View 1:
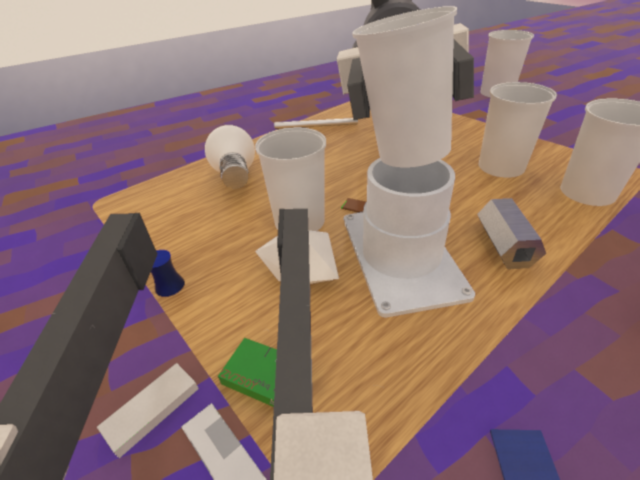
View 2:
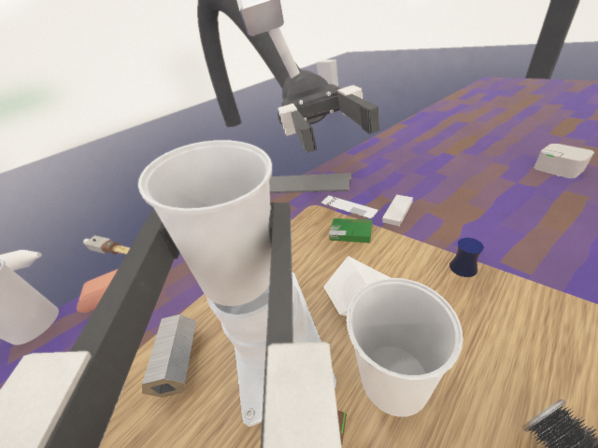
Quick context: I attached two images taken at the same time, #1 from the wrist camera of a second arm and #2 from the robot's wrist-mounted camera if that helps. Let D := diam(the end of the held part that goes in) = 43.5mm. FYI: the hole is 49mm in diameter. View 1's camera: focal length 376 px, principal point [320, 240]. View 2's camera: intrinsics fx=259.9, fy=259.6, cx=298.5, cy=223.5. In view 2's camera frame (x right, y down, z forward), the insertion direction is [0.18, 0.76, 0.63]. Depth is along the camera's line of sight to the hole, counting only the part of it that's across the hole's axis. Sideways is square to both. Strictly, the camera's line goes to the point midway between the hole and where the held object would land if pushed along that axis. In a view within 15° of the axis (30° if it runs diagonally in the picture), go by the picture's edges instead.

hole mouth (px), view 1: [410, 172]
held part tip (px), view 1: [414, 151]
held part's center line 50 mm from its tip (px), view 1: [407, 67]
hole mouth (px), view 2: [247, 280]
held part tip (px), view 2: [237, 273]
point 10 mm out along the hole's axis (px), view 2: [242, 270]
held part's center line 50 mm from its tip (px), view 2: [220, 211]
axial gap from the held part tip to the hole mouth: 0.013 m
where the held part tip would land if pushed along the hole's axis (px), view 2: [244, 286]
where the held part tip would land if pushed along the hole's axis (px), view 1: [412, 169]
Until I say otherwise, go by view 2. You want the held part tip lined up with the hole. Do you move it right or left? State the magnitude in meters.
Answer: right, 0.004 m
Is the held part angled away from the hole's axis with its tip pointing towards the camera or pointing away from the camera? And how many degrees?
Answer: away, 8.4°
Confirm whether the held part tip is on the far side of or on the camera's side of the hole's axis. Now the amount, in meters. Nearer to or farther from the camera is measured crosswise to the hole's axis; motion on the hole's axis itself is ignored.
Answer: camera's side, 0.003 m
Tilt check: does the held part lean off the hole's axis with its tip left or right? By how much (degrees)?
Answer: left, 7.0°
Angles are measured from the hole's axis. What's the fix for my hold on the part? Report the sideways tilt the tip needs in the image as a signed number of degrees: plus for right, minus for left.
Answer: 7.0°
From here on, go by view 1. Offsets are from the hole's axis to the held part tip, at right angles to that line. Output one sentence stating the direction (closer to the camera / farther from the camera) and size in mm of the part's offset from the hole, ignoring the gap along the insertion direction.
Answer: The part is 5 mm farther from the camera.
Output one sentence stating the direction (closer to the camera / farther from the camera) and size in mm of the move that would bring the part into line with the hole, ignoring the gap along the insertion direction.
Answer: Move it 5 mm closer to the camera.
